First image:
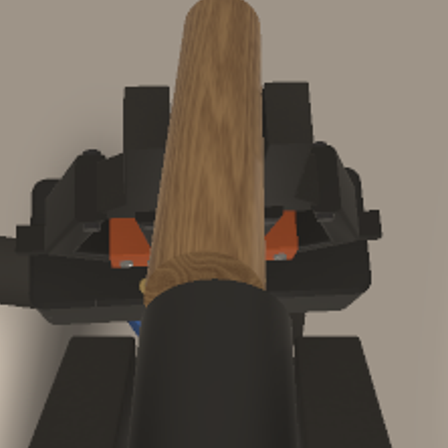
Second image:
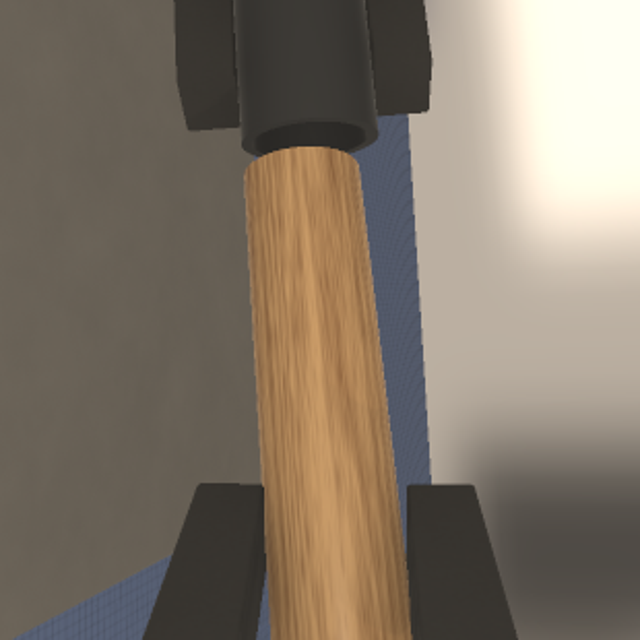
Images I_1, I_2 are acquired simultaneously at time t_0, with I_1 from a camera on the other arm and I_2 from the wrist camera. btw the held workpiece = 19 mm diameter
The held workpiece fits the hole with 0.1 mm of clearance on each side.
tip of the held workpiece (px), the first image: [205, 300]
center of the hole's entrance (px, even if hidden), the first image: [216, 329]
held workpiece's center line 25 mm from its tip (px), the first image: [211, 204]
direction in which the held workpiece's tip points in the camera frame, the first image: [-0.01, 0.45, -0.89]
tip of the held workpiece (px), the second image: [301, 173]
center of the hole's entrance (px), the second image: [310, 140]
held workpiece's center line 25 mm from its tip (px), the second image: [314, 320]
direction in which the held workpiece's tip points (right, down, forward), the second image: [-0.09, -0.88, 0.46]
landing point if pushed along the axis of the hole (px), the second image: [299, 141]
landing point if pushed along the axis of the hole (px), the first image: [203, 330]

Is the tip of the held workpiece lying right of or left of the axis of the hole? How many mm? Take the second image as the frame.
2 mm left

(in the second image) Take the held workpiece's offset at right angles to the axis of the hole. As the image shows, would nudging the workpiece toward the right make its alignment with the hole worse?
No

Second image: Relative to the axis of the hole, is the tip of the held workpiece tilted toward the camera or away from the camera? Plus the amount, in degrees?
10° away

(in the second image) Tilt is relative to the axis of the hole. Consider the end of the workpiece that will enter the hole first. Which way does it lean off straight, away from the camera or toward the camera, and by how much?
Away from the camera, 10°

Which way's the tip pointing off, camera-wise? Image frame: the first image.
Toward the camera.

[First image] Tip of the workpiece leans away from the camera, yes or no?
No
